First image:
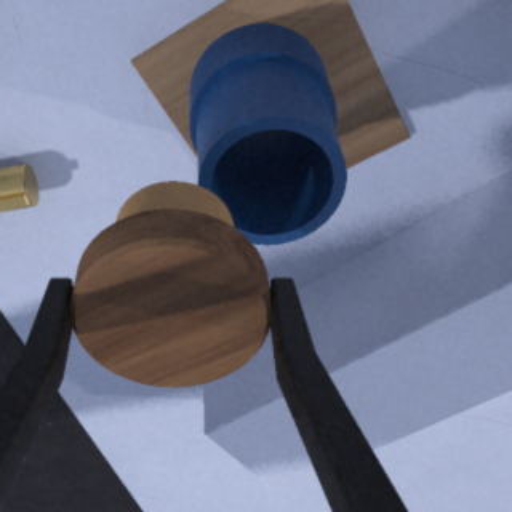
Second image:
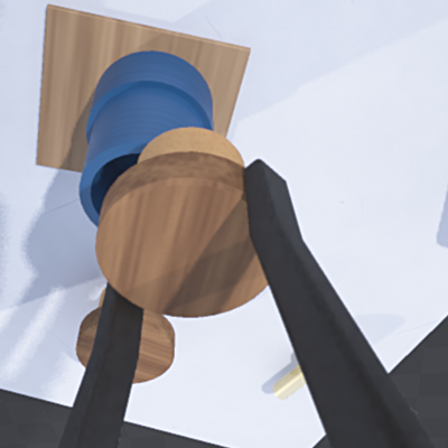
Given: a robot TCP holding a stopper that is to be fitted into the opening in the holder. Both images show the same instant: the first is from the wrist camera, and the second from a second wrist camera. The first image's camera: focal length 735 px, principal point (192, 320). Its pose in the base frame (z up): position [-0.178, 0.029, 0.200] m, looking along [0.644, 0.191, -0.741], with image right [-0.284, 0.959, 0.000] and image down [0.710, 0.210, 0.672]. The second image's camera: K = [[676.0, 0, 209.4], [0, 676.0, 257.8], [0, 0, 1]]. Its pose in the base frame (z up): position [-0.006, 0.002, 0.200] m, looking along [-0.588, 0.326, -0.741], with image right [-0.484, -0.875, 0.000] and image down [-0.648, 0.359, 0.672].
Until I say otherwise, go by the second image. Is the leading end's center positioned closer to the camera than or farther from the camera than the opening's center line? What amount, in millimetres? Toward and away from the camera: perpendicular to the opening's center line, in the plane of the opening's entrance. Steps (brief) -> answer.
The second image: leading end at (191, 175), opening at (142, 197)
The first image: leading end at (174, 232), opening at (272, 185)
Let g be the gap along the axis, d the offset away from the second image's camera, and s the offset to the right in the second image
s ≈ 11.8 mm
In the second image it looks -6.7 mm out along the axis: 0.61 g + 0.79 d - 0.04 s = -6.7
In the first image it looks 6.5 mm out along the axis: 0.54 g - 0.38 d - 0.75 s = 6.5
Solving: g = 14.8 mm, d = -19.3 mm
=> 19.3 mm closer
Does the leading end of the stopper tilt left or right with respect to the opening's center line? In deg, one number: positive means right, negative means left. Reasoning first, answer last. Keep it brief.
Leading end at (191, 175)
20 mm back along its center line: (189, 227)
If it were straight, that would be at (189, 228)
The difference has a component of 0.1 px right
At about 4.6 px/mm, that's 0.1 / 4.6 = 0.0 mm
Its rear end leans asin(0.0 / 20) = 0° that way
=> 0
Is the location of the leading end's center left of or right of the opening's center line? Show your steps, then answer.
Leading end at (191, 175), opening at (142, 197)
Gap along the axis ≈ 15.0 mm
Pushed straight in, it lands at (192, 140)
Its miss has a component of 44.8 px right
Scale that way ≈ 3.79 px/mm
Offset = 44.8 / 3.79 = 11.8 mm
=> right
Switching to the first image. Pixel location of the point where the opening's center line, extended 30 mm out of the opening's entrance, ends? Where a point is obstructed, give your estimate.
(283, 264)
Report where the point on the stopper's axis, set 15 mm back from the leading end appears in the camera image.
(172, 274)
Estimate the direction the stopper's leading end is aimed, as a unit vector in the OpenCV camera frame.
[0.01, -0.67, 0.74]
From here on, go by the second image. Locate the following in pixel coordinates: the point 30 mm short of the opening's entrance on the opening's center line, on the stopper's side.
(133, 272)
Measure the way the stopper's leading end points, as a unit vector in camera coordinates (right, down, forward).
[0.00, -0.67, 0.75]
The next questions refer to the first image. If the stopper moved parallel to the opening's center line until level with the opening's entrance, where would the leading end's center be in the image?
(175, 195)
